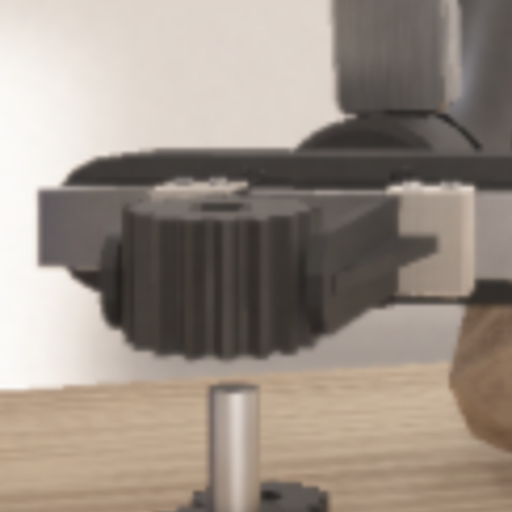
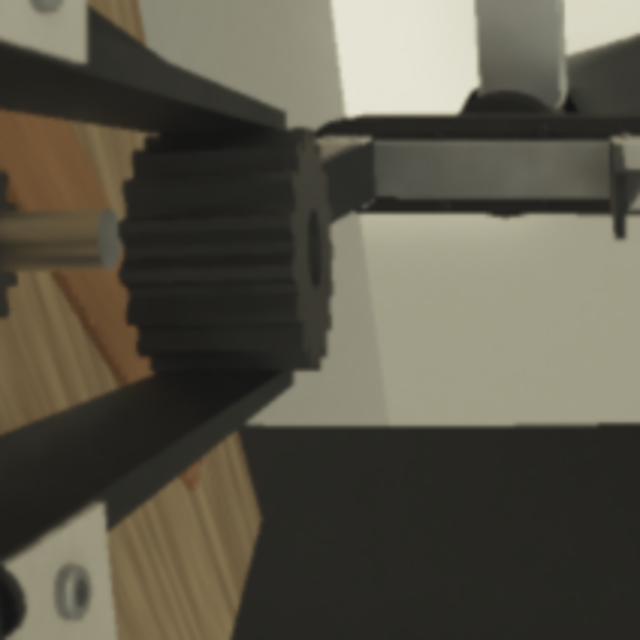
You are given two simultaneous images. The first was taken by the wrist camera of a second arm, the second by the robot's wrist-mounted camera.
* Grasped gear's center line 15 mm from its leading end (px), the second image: (260, 250)
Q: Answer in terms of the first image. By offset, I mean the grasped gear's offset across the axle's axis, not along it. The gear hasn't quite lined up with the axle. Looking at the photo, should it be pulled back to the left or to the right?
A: It should be pulled back to the right.
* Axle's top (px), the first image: (233, 387)
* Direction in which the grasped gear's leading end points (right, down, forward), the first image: [0.00, 0.99, 0.11]
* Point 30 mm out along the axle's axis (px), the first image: (232, 209)
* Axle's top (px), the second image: (109, 239)
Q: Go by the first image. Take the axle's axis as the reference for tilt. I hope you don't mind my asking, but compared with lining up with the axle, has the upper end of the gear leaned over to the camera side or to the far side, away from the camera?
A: Camera side
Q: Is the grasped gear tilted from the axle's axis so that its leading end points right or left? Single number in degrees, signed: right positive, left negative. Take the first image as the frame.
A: 0
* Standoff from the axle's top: 8 mm
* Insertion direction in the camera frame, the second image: [-0.99, 0.02, 0.10]
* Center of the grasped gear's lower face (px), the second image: (157, 254)
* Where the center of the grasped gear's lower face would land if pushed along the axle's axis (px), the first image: (222, 385)
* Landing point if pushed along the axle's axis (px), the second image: (107, 255)
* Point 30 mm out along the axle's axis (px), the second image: (311, 234)
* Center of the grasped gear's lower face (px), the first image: (221, 339)
